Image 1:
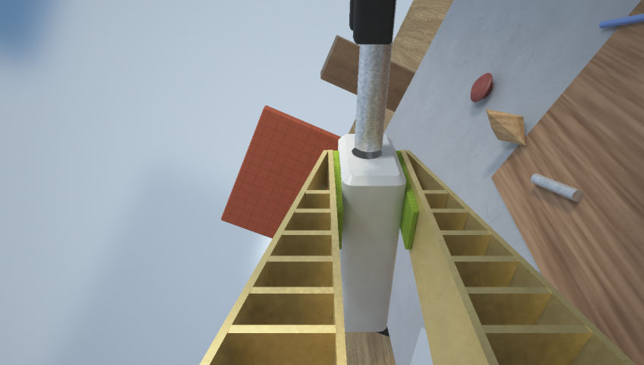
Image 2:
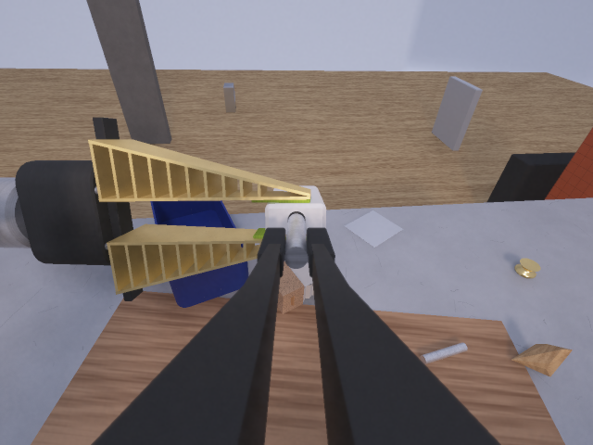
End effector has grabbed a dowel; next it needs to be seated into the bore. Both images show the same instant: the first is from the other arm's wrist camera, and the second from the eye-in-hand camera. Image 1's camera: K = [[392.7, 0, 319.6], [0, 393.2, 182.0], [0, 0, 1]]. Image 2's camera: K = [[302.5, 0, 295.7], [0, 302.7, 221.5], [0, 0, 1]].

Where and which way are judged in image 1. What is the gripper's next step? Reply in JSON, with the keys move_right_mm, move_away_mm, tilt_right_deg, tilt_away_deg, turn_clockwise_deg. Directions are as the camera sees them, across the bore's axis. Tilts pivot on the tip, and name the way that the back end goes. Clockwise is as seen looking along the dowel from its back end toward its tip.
{"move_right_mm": -0.3, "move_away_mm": 0.1, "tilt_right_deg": 0, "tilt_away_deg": 0, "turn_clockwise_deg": 0}
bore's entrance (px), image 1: [366, 152]
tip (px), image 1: [368, 145]
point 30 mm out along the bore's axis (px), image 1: [373, 60]
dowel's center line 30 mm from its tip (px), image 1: [375, 52]
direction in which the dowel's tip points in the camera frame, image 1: [-0.01, 0.85, 0.52]
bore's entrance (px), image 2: [296, 220]
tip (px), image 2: [296, 221]
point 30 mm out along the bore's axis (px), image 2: [296, 236]
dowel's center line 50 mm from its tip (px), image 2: [296, 255]
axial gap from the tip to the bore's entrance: 2.4 mm
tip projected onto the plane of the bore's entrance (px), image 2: [296, 220]
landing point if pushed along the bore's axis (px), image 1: [367, 152]
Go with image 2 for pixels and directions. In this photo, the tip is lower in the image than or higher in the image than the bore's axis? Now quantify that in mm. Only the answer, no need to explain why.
lower, 0.3 mm
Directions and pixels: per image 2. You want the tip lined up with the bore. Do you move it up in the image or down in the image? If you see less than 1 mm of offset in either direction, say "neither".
neither
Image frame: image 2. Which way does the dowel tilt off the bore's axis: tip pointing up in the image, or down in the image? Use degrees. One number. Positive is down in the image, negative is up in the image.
0
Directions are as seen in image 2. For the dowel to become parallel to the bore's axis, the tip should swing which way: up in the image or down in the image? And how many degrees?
0°
